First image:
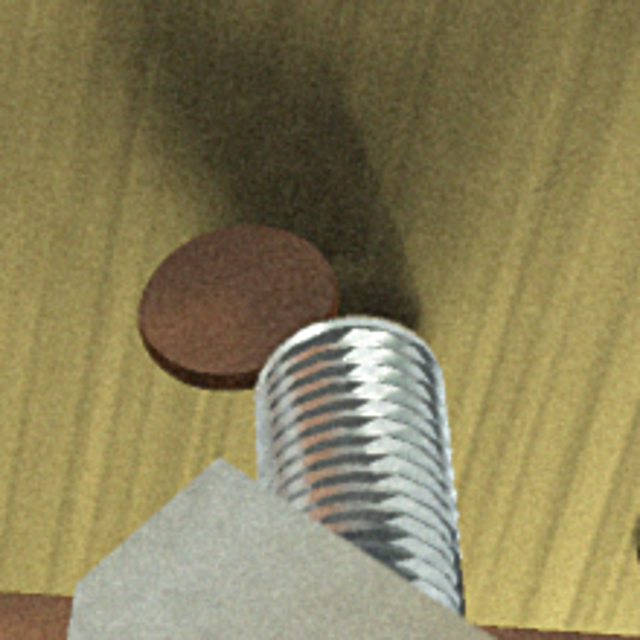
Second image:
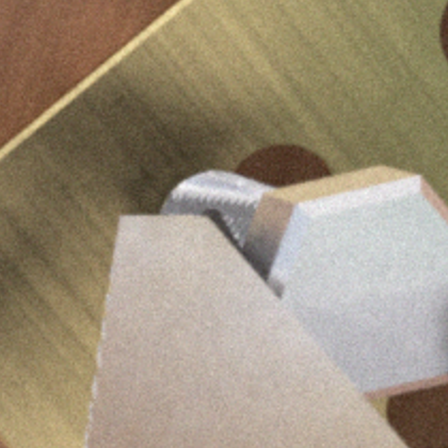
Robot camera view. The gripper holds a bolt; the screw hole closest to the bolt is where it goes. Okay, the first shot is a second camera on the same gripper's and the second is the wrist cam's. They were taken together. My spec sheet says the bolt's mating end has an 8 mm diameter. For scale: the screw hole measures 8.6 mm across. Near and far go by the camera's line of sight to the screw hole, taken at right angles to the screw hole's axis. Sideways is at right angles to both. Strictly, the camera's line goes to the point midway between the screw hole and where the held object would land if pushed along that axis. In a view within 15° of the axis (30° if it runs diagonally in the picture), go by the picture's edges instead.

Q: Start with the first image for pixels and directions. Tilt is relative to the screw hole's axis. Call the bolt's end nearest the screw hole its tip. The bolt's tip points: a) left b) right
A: b

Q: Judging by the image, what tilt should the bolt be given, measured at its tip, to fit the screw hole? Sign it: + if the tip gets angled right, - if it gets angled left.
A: -5°

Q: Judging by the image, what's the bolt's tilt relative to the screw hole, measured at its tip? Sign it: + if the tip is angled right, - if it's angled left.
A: 5°

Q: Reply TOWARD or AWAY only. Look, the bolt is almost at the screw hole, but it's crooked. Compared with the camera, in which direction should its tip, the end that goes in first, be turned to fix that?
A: AWAY

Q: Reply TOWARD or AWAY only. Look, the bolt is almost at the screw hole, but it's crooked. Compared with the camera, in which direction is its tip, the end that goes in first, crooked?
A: TOWARD

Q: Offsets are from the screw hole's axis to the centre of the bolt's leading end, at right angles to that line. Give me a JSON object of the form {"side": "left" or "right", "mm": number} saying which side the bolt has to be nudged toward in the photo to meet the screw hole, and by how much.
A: {"side": "left", "mm": 4.0}

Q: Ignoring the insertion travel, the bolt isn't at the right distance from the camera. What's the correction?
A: Bring it closer to the camera.

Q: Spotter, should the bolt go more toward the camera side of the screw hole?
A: Yes
